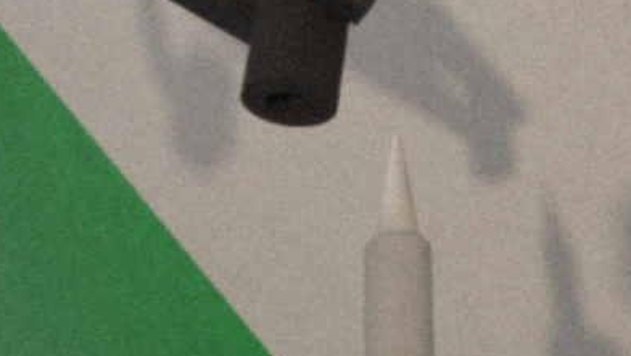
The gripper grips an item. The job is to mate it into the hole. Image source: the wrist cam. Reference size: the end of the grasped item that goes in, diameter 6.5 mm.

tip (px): (396,135)
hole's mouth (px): (289,103)
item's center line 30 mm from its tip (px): (398,327)
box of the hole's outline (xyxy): [265, 91, 312, 115]
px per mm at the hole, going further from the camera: 3.1
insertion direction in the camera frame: [0.08, -0.87, 0.48]
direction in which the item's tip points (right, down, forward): [-0.02, -0.88, 0.47]
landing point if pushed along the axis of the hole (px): (399,109)
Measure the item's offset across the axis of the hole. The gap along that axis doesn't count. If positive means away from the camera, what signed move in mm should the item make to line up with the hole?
+3 mm
